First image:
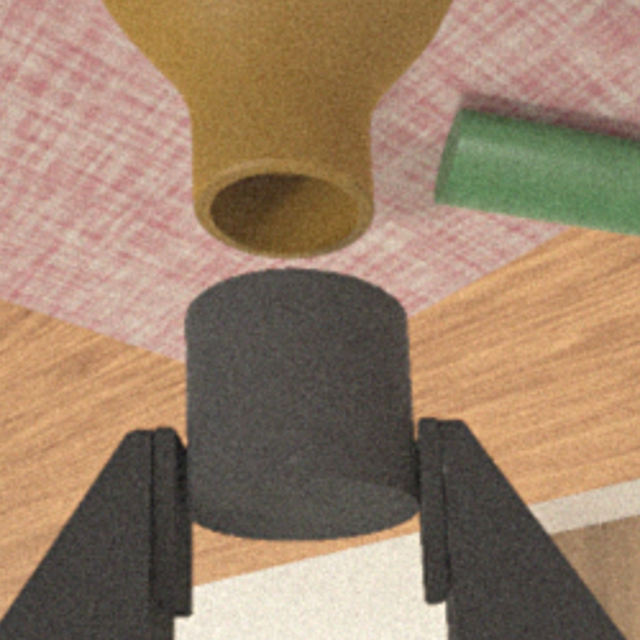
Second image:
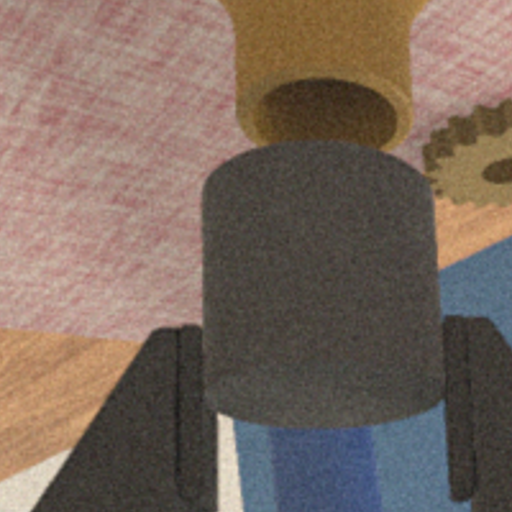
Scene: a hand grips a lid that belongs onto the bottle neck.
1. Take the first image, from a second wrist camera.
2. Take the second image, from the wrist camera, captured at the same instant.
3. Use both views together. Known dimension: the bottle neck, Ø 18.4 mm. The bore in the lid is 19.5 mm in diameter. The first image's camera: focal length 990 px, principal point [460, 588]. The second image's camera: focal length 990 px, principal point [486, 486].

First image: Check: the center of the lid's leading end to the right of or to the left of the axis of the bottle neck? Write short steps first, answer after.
Leading end at [298, 322], bottle neck at [285, 215]
Gap along the axis ≈ 10.5 mm
Pushed straight on, it lands at [294, 230]
Its miss has a component of 8.7 px to the right
Scale that way ≈ 9.71 px/mm
Offset = 8.7 / 9.71 = 0.9 mm
Answer: right
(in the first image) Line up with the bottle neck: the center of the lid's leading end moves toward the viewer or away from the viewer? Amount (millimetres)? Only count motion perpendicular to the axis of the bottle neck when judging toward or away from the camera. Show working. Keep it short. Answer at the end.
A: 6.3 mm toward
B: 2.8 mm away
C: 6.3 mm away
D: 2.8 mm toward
The first image: leading end at [298, 322], bottle neck at [285, 215]
The second image: leading end at [320, 200], bottle neck at [326, 122]
Let g be the gap along the axis, d the offset away from the first image's camera, and s the offset to the right in the first image
s ≈ 0.9 mm
In the first image it looks 10.4 mm out along the axis: 0.86 g + 0.51 d = 10.4
In the second image it looks 7.3 mm out along the axis: 0.84 g - 0.54 d = 7.3
Solving: g = 10.5 mm, d = 2.8 mm
Answer: D
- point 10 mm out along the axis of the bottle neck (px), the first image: [288, 306]
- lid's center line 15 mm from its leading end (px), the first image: [303, 460]
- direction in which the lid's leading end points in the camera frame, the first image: [-0.07, -0.98, 0.19]
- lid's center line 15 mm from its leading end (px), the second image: [325, 343]
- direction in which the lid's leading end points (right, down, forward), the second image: [-0.07, -0.98, 0.19]
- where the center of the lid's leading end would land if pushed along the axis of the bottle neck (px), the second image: [316, 106]
